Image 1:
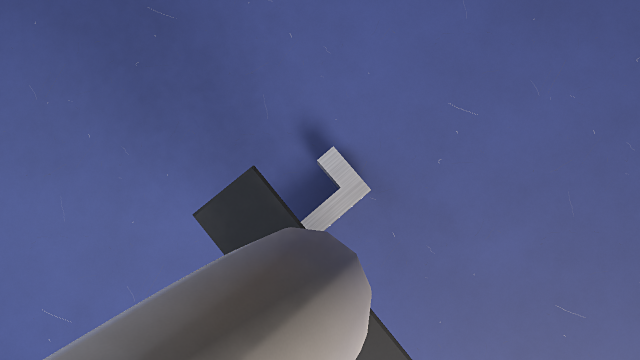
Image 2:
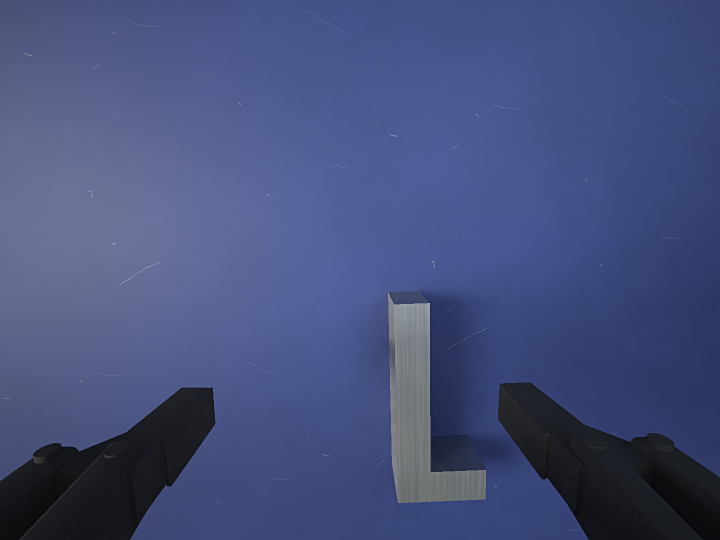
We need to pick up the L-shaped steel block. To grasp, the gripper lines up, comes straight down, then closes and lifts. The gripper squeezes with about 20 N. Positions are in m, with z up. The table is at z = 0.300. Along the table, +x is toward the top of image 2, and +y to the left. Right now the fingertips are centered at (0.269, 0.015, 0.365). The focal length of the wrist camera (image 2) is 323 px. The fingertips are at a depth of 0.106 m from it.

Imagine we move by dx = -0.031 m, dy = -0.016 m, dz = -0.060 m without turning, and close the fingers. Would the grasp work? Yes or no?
Yes
